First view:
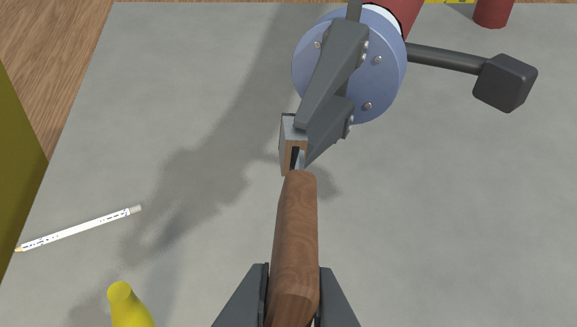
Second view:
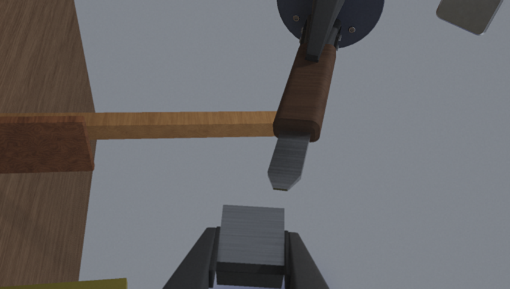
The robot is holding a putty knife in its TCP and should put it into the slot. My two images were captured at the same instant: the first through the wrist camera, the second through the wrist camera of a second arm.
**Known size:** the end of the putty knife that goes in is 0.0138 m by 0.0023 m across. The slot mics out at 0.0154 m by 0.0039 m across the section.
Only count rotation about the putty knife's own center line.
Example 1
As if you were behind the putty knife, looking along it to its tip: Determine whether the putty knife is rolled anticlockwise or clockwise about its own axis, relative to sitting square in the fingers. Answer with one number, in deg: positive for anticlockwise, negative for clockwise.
-11
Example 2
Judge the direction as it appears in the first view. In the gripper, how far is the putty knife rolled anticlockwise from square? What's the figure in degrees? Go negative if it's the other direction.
-11
